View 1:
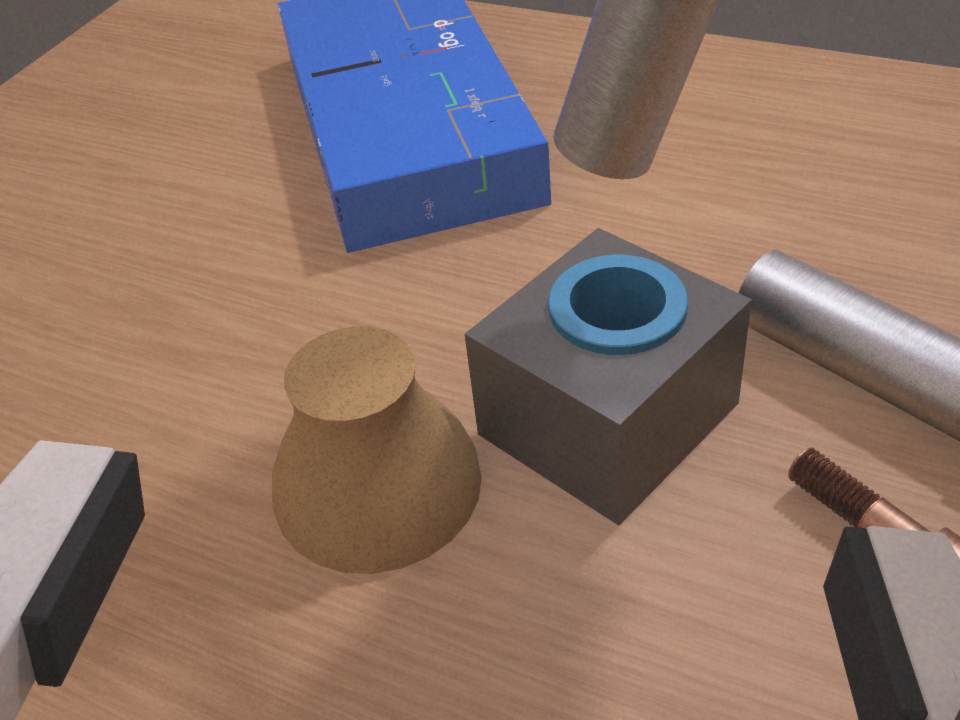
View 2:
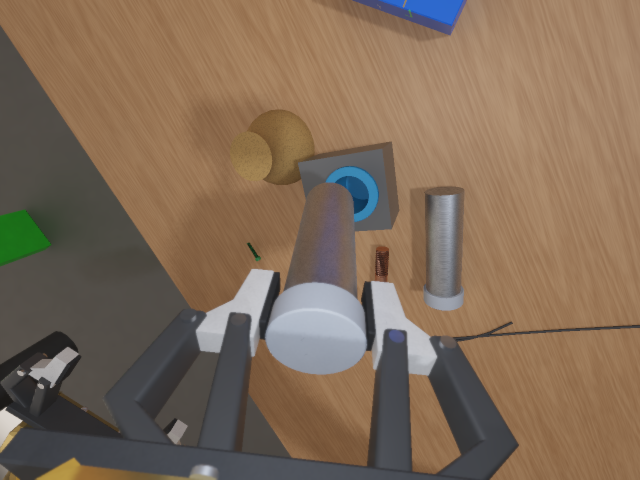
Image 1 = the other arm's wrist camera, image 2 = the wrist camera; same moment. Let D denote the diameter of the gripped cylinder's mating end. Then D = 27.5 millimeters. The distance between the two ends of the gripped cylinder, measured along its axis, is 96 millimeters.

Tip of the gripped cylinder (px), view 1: [602, 148]
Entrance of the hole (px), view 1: [617, 297]
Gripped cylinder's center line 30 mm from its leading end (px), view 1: [639, 47]
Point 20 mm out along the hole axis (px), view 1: [618, 244]
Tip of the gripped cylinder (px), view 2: [329, 204]
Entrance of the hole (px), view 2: [349, 195]
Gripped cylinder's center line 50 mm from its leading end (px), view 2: [324, 257]
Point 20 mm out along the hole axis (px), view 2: [341, 203]
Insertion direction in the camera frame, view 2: [0.35, -0.39, 0.85]
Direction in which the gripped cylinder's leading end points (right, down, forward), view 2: [0.07, -0.56, 0.83]
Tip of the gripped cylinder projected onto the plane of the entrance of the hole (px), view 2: [351, 185]
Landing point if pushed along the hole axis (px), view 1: [603, 283]

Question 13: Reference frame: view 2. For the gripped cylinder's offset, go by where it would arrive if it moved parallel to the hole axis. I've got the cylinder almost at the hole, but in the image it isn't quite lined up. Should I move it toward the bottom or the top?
bottom

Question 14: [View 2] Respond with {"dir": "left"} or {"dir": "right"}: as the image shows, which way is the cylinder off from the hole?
{"dir": "right"}

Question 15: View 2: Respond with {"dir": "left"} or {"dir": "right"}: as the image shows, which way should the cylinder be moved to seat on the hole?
{"dir": "left"}

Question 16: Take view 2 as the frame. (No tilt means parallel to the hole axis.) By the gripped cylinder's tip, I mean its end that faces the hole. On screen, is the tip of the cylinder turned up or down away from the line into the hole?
up

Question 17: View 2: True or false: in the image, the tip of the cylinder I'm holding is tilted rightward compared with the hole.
False

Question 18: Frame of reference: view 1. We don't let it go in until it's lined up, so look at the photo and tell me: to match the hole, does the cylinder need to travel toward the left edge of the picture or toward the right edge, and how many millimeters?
Toward the right edge, 4.2 mm
